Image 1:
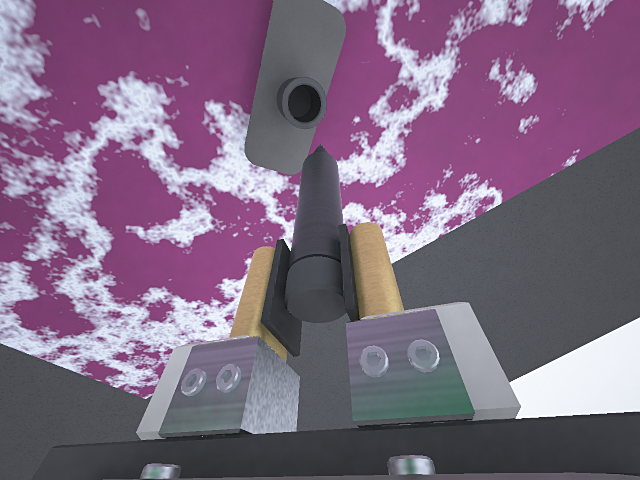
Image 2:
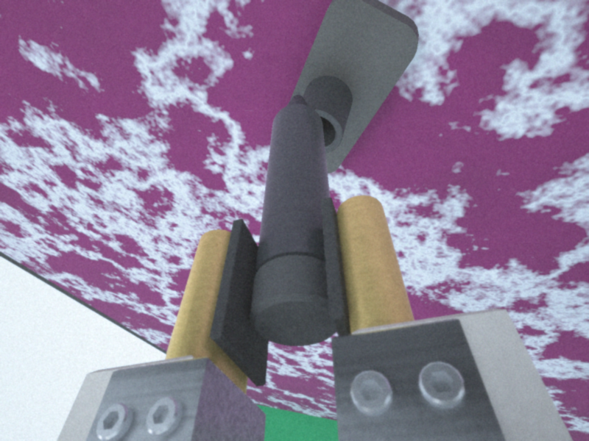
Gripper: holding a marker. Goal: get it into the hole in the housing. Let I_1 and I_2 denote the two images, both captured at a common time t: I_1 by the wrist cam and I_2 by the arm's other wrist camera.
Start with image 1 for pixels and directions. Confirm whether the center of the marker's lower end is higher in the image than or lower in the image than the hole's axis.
Lower
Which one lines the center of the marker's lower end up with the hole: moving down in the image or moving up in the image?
Up
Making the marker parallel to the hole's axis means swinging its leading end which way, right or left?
Left
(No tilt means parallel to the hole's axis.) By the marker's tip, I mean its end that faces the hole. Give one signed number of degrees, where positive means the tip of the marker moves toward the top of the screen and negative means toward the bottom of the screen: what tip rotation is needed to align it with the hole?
-9.7
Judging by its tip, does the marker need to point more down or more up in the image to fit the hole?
down
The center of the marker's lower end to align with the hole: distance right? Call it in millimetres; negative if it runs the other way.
-8.3
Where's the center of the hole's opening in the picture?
(304, 104)
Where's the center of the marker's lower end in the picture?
(320, 145)
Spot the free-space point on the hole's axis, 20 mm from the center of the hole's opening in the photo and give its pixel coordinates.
(312, 107)
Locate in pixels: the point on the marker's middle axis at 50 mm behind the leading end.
(319, 188)
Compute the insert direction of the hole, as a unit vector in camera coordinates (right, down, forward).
[-0.24, -0.52, 0.82]
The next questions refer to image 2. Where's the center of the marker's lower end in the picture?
(297, 93)
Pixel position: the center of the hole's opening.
(315, 133)
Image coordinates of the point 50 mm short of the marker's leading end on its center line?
(297, 155)
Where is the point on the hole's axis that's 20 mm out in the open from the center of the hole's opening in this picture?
(306, 160)
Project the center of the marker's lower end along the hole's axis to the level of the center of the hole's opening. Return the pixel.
(299, 89)
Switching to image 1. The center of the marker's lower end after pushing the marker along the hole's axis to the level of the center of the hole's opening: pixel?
(319, 144)
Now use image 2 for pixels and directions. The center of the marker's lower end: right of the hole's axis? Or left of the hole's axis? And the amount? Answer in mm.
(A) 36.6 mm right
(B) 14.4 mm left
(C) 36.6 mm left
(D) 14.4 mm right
B
